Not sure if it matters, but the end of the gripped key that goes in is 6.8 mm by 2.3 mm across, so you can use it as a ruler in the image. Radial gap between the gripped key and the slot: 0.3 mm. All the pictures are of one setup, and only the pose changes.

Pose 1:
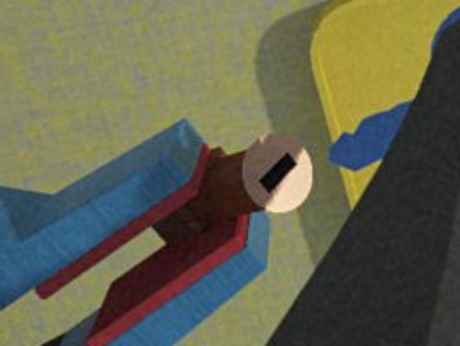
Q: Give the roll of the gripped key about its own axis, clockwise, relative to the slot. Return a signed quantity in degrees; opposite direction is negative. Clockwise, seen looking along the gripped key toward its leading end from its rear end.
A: -31
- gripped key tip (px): [334, 157]
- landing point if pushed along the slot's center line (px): [277, 172]

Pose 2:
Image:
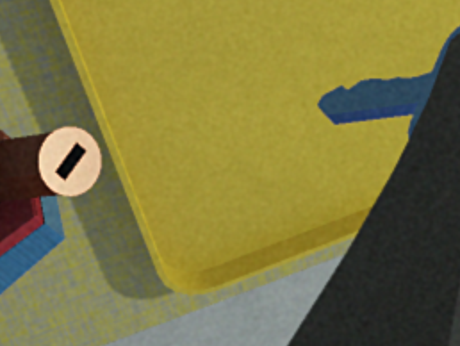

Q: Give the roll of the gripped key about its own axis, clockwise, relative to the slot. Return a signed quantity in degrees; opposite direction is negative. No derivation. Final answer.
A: 0
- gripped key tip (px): [323, 105]
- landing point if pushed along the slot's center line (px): [57, 142]

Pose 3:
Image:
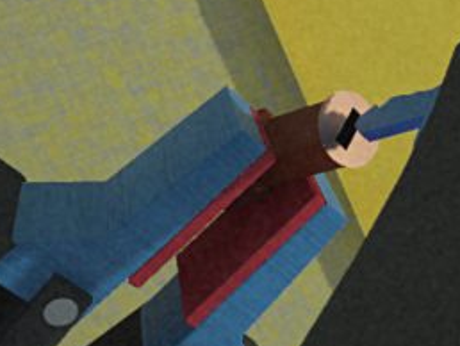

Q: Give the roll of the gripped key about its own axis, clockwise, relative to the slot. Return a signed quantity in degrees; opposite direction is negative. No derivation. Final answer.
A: 0
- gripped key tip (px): [362, 125]
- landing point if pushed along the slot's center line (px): [349, 128]
